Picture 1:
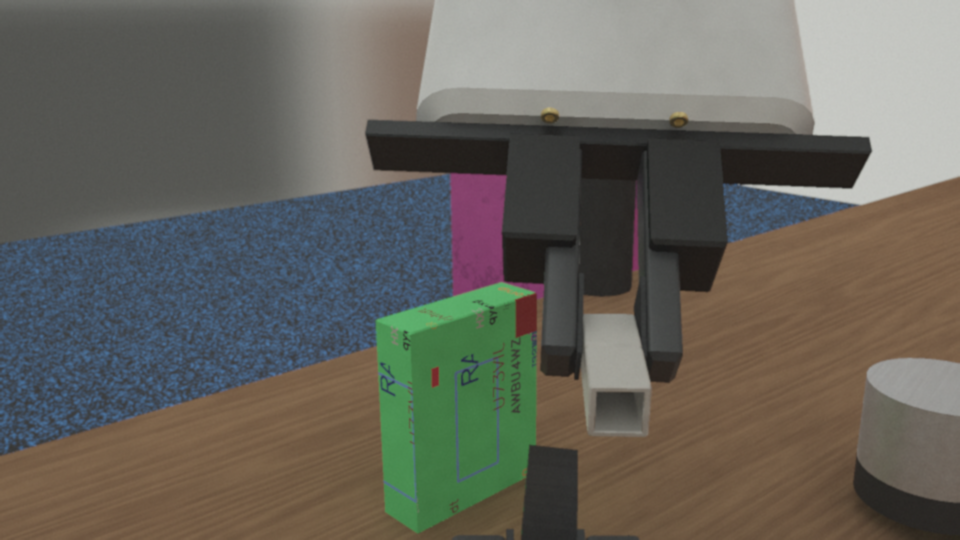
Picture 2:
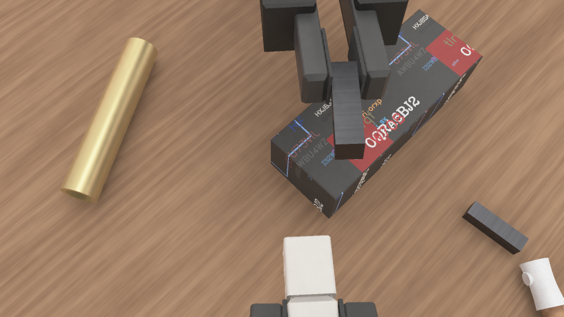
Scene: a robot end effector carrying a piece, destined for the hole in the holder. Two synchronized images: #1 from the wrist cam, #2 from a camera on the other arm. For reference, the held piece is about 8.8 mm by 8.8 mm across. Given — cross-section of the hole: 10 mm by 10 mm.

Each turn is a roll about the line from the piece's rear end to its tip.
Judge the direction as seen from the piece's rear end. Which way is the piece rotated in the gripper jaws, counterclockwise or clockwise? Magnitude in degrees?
clockwise, 4°

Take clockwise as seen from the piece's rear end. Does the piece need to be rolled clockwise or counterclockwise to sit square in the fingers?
counterclockwise

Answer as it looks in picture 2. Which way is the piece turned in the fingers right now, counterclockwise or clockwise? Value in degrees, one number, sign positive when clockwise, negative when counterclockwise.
-4
